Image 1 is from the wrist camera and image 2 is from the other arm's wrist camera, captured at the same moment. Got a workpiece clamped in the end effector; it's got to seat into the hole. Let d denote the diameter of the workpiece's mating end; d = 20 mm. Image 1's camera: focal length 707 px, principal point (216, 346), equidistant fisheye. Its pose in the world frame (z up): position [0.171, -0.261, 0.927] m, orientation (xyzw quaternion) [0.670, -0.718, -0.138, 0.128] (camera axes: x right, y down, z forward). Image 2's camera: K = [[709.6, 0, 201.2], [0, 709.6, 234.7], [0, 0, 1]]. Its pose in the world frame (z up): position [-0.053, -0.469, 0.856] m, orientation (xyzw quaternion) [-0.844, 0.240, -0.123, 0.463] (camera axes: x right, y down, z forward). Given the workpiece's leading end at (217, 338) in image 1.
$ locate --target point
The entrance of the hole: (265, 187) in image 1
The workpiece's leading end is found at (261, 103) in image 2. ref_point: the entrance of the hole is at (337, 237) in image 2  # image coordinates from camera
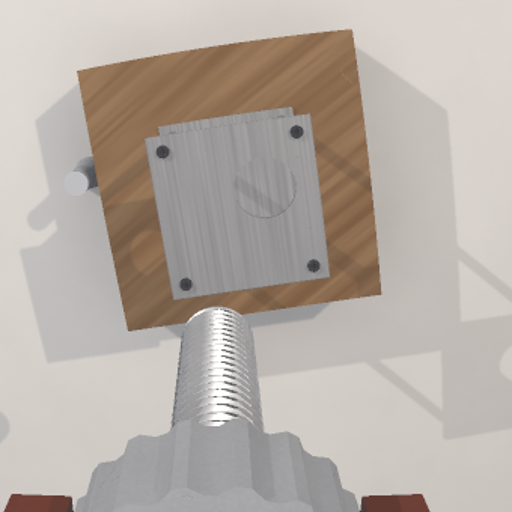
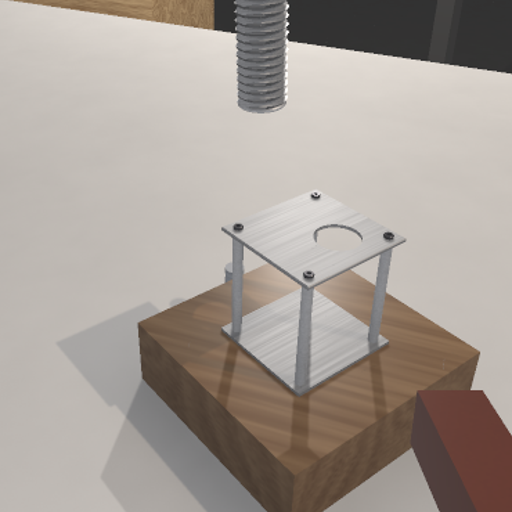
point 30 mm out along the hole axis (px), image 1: (271, 203)
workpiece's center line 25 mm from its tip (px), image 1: (217, 380)
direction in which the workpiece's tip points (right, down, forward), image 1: [0.00, -0.41, 0.91]
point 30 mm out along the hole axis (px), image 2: (344, 176)
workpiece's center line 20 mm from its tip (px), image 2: (261, 54)
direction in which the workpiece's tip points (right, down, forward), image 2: [0.05, 0.83, 0.55]
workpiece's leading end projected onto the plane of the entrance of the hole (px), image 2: (257, 237)
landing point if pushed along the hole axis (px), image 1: (217, 275)

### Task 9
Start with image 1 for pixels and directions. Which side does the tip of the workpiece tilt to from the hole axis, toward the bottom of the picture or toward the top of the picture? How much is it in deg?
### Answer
up, 2.4°

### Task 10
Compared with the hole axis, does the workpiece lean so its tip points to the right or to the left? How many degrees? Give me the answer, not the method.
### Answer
right, 0.1°

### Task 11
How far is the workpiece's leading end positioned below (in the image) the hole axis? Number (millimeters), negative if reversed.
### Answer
+31.3

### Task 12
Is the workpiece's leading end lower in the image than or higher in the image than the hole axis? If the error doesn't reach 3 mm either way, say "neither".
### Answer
lower
